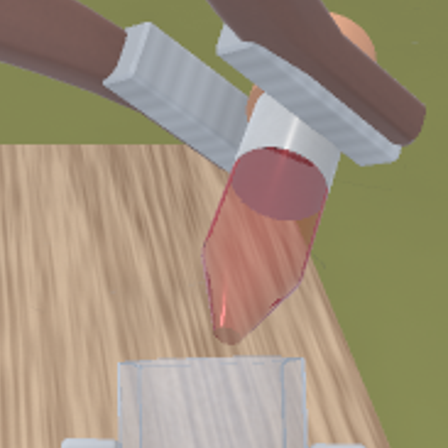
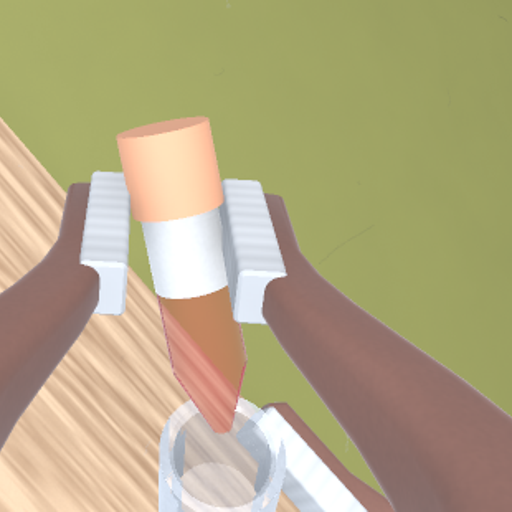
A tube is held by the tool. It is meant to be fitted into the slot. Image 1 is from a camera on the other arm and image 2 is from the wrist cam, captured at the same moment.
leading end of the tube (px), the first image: (227, 336)
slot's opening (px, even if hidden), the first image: (210, 361)
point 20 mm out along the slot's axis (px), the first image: (205, 178)
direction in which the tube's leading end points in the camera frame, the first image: [-0.30, 0.75, -0.59]
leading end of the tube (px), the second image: (222, 428)
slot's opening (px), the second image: (222, 452)
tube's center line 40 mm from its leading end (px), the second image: (174, 186)
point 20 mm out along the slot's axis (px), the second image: (230, 390)
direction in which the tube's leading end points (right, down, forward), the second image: [0.20, 0.97, 0.10]
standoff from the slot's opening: 0.28 cm
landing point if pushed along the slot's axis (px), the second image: (221, 436)
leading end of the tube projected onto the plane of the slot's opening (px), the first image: (228, 361)
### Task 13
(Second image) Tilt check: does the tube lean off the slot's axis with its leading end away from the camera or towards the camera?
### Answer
towards
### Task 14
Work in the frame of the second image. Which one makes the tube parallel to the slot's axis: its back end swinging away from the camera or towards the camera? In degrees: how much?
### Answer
towards, 35°
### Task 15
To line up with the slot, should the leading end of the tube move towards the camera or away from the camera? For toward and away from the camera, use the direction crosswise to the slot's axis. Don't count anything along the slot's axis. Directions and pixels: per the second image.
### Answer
towards
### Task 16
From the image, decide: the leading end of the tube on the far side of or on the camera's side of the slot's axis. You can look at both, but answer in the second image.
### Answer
far side
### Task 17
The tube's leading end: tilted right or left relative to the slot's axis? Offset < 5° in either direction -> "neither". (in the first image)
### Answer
left
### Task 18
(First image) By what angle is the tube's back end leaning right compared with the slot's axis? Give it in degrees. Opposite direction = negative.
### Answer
16
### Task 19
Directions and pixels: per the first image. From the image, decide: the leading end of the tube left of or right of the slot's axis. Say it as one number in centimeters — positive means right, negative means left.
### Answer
0.19
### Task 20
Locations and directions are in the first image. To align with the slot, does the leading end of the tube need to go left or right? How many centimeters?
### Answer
left, 0.19 cm
